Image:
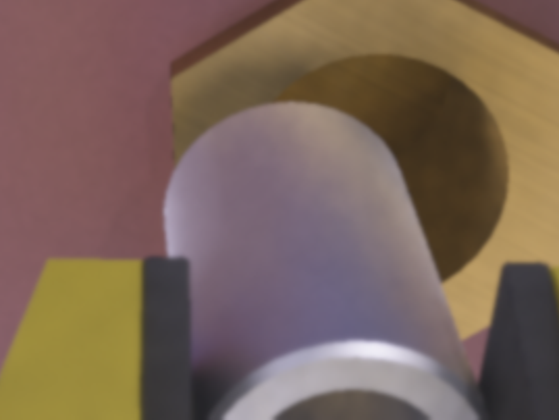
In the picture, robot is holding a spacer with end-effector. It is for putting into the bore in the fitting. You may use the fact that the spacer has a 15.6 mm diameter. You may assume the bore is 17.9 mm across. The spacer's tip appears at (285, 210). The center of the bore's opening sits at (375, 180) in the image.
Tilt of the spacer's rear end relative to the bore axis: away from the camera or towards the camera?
away
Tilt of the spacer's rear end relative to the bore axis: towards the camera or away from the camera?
away
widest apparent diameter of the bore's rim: 268 px
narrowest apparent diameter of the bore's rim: 246 px
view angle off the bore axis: 24.5°
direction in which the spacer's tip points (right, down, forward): [-0.04, -0.36, 0.93]
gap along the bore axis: 0.40 cm
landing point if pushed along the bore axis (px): (280, 185)
